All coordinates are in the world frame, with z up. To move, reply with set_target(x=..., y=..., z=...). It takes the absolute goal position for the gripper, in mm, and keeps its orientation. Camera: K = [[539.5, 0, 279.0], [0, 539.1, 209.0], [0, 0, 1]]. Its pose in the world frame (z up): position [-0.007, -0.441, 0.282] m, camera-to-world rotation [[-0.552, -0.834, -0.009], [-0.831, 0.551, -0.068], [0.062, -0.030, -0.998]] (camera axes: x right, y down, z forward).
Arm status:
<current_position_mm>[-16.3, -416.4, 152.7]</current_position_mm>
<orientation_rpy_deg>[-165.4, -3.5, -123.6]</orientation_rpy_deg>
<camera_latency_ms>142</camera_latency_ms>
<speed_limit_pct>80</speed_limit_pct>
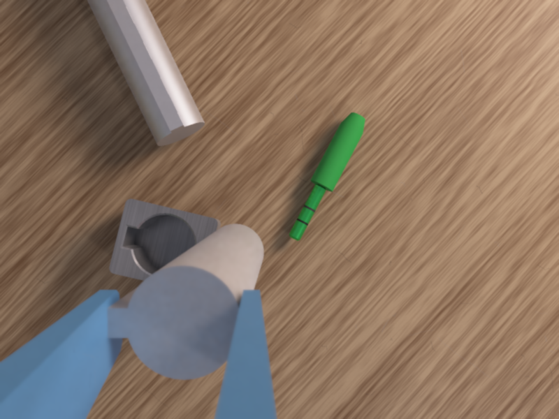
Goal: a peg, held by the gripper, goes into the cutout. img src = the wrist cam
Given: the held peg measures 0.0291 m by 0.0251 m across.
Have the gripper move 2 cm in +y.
set_target(x=-16.3, y=-396.4, z=152.7)
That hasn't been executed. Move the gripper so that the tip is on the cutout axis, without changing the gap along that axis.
set_target(x=3.7, y=-391.0, z=152.7)
